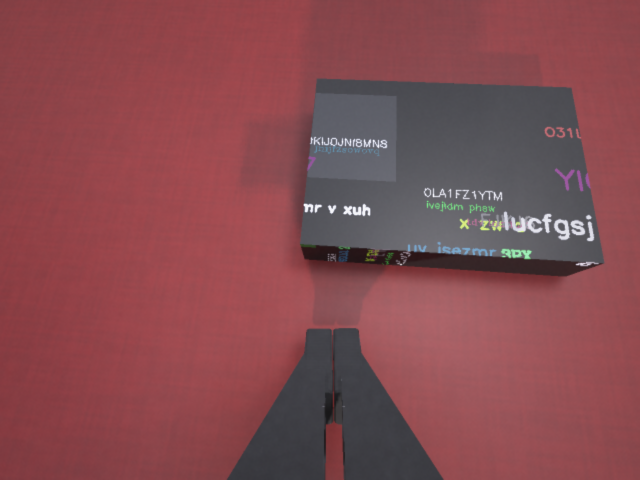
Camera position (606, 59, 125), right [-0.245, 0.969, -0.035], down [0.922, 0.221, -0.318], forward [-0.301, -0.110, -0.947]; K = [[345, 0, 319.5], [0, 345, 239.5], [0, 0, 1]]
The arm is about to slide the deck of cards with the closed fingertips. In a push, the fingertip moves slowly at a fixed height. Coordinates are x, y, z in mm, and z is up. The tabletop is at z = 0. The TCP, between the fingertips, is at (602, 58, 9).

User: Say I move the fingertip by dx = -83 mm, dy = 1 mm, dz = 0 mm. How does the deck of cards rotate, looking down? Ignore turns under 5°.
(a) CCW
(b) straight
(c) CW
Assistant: c
